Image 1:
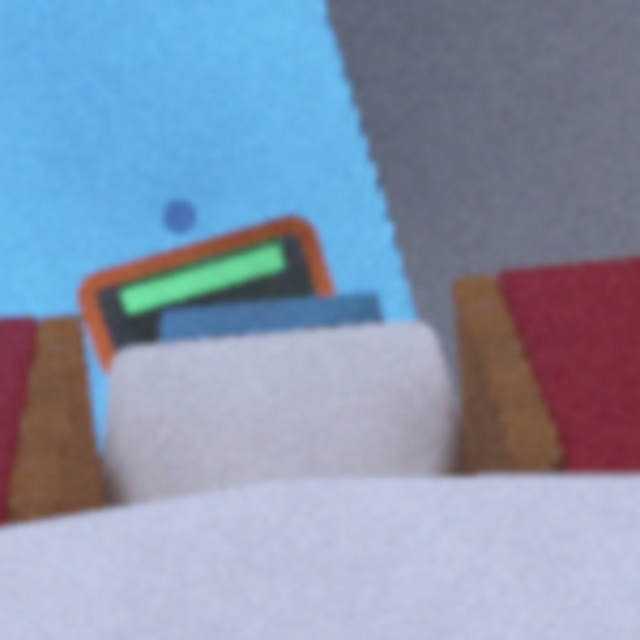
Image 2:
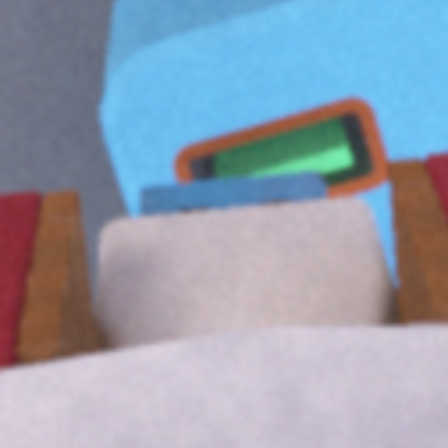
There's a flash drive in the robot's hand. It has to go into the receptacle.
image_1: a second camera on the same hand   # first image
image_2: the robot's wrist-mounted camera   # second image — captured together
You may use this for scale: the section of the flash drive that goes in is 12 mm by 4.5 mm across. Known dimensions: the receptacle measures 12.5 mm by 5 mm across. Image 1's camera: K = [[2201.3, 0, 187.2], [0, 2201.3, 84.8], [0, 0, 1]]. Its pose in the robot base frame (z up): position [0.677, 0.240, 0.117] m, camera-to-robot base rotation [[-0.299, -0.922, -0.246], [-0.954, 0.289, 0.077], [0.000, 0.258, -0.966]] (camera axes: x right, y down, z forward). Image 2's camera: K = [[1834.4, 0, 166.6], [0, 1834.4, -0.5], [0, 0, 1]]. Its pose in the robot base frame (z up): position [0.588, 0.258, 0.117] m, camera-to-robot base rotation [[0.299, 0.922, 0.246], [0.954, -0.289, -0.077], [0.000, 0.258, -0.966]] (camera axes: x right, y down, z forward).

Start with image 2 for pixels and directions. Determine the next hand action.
Twist the flash drive 12 deg counterclockwise, as seen from its back end. Move the flash drive 3.6 mm right. Then push it straight in.
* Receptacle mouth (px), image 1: (207, 298)
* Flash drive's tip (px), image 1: (272, 337)
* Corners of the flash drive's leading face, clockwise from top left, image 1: (160, 309), (377, 289), (384, 365), (169, 385)
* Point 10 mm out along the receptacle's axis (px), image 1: (208, 363)
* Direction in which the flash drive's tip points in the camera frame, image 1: [0.01, -0.25, 0.97]
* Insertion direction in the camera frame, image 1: [0.00, -0.26, 0.97]
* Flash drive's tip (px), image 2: (234, 208)
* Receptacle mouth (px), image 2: (281, 166)
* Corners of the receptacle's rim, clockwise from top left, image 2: (185, 159), (358, 109), (377, 174), (206, 223)
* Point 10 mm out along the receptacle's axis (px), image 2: (291, 220)
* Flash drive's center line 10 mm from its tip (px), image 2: (240, 269)
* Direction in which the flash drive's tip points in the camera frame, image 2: [-0.01, -0.26, 0.96]
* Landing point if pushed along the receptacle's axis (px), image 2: (230, 171)
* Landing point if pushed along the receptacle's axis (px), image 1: (268, 293)
